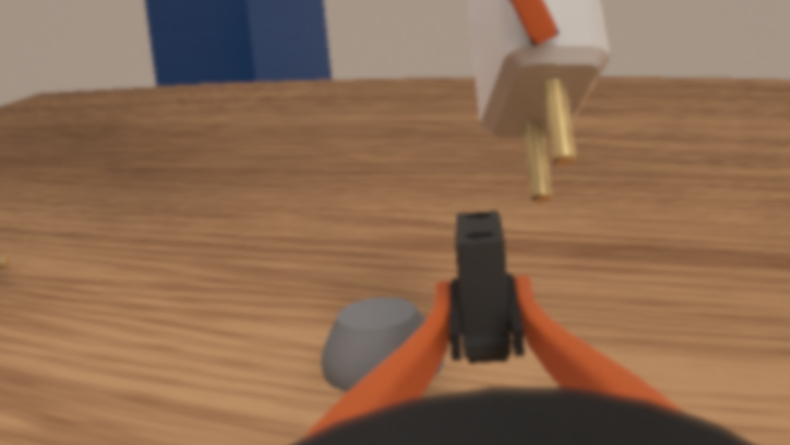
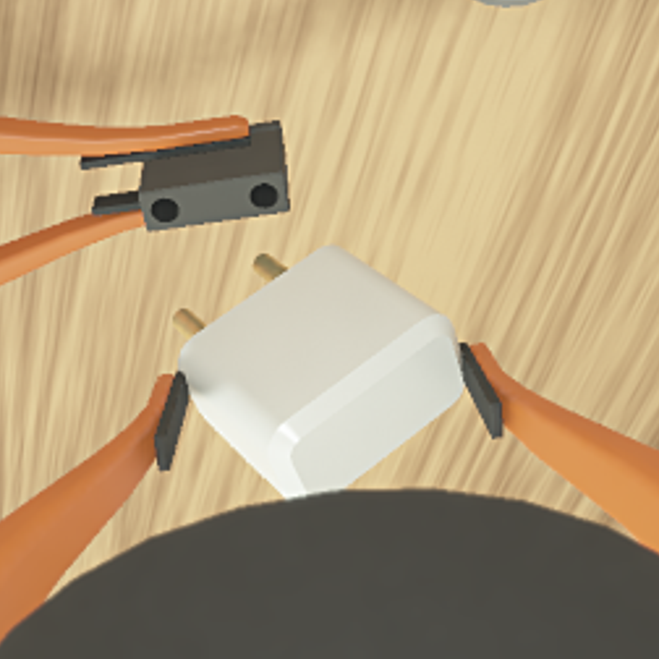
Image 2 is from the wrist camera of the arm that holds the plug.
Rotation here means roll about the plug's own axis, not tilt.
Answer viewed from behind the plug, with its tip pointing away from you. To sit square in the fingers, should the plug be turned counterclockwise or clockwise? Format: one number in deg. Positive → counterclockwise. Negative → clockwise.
-14

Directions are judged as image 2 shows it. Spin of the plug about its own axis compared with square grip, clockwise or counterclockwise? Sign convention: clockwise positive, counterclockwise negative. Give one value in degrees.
-14

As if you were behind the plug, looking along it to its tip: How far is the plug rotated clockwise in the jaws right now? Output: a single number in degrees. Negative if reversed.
-14

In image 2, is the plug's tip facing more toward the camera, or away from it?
Away
